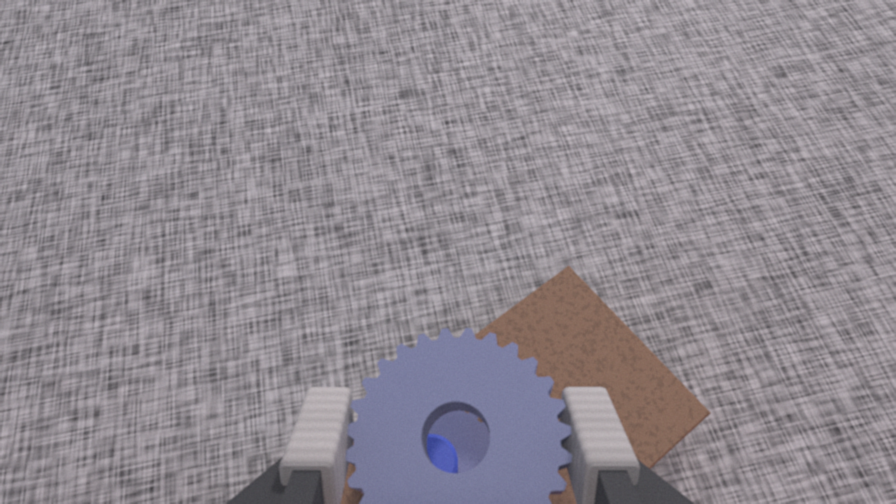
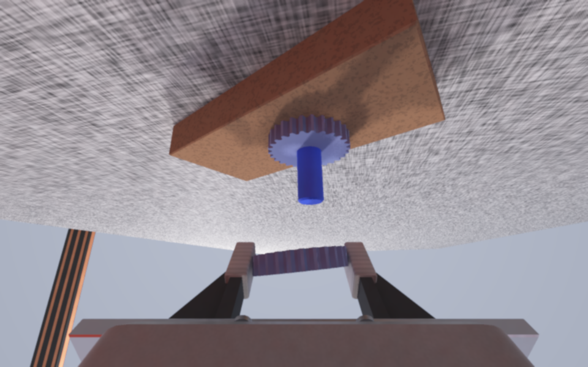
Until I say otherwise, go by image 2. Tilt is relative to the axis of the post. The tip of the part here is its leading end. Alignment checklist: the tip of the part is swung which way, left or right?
left
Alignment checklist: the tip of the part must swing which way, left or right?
right
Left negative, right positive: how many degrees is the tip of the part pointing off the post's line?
-5°
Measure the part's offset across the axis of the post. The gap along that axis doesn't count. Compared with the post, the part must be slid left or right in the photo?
Right
